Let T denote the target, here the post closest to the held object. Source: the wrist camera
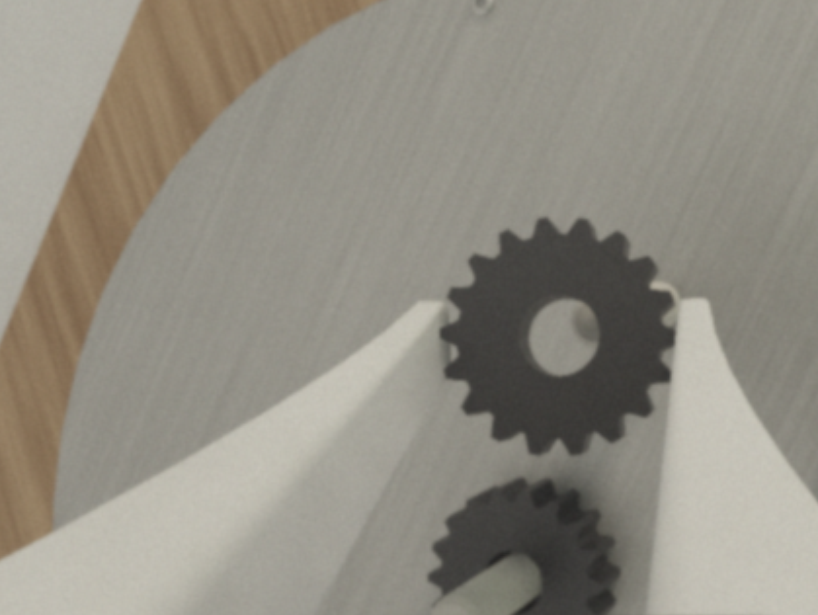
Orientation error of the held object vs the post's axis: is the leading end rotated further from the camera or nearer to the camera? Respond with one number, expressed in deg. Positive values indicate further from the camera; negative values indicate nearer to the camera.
17
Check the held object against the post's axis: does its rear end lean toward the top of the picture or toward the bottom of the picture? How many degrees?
4 degrees up
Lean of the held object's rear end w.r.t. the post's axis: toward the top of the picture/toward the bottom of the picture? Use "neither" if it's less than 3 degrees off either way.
up
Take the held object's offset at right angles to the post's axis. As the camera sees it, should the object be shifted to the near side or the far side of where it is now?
the near side
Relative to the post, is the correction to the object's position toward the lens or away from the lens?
Toward the lens
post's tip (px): (594, 321)
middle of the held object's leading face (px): (567, 337)
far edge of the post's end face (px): (575, 326)
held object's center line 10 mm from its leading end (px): (558, 334)
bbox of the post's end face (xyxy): [574, 300, 613, 342]
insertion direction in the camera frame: [0.27, 0.02, 0.96]
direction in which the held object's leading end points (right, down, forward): [0.01, 0.16, 0.99]
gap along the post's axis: 10.1 mm
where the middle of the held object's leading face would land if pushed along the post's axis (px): (592, 331)
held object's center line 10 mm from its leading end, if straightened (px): (540, 345)
